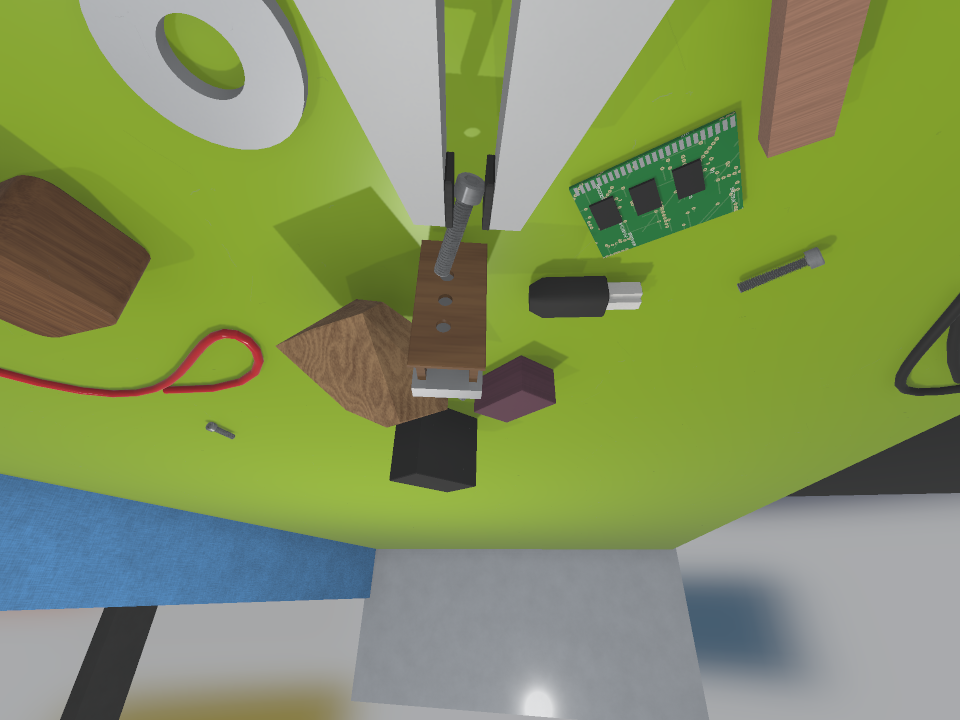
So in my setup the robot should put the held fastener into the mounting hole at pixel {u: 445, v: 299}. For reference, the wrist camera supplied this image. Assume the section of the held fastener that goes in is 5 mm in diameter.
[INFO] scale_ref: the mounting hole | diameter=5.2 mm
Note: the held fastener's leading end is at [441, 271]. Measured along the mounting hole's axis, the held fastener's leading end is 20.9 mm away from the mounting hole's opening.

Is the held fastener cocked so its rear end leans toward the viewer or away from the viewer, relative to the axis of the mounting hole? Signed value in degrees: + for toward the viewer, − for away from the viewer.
-10.1
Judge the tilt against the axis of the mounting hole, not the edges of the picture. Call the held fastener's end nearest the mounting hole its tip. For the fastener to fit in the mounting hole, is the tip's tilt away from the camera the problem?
No
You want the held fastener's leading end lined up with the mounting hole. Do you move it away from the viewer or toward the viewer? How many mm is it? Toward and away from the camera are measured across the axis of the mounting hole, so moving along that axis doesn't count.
5 mm away
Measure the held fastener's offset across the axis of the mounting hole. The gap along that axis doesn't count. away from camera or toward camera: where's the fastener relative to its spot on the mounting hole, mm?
toward camera, 5 mm
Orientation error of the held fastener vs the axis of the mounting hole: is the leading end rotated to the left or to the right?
Left
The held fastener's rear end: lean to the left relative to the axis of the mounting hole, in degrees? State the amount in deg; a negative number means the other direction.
-16.1
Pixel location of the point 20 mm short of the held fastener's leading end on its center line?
[460, 215]
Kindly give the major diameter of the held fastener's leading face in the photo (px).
16
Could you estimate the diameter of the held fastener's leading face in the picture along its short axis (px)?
10
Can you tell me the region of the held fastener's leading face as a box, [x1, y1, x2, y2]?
[433, 266, 448, 277]
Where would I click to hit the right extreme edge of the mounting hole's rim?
[452, 299]
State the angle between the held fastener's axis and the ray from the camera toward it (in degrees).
52.8
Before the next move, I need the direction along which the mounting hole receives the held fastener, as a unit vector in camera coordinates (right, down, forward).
[-0.06, 0.48, 0.87]
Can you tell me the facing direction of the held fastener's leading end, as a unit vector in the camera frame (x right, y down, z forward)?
[-0.33, 0.61, 0.72]
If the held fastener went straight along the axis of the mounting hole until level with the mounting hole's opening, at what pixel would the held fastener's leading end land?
[442, 311]
